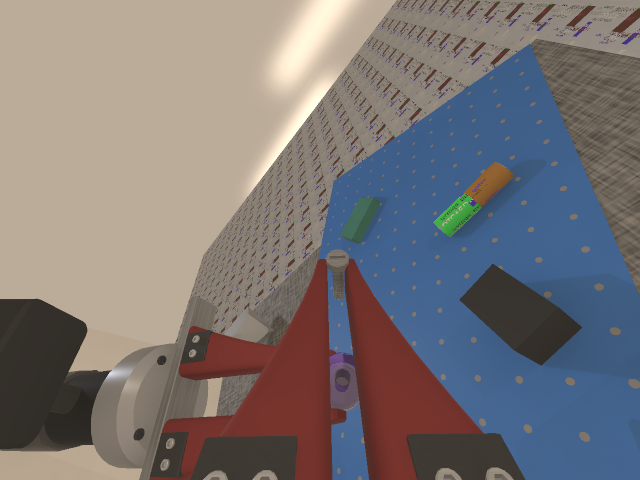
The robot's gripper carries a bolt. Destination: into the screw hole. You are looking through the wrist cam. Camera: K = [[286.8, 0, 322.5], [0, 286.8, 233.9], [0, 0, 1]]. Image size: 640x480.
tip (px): (338, 296)
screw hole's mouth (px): (342, 377)
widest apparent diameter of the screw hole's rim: 17 px
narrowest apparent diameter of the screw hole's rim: 15 px
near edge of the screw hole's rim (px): (342, 385)
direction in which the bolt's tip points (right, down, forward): [0.06, 0.72, 0.70]

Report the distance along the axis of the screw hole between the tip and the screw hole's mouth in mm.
Can't tell exactly when looking along the axis: probably 0 to 15 mm. A look from the side would help.
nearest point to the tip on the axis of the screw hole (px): (343, 375)
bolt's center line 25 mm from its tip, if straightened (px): (340, 269)
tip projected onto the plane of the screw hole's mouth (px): (338, 299)

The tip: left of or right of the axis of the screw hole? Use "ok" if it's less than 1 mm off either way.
left

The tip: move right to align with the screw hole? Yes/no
yes

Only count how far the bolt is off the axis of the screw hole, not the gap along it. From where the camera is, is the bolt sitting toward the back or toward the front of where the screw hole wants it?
back

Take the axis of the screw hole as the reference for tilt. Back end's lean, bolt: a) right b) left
b

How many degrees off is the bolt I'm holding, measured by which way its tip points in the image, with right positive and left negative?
3°

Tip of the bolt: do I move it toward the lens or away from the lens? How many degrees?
Away from the lens, 9°

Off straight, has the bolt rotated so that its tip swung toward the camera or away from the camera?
Toward the camera
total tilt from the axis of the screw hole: 9°
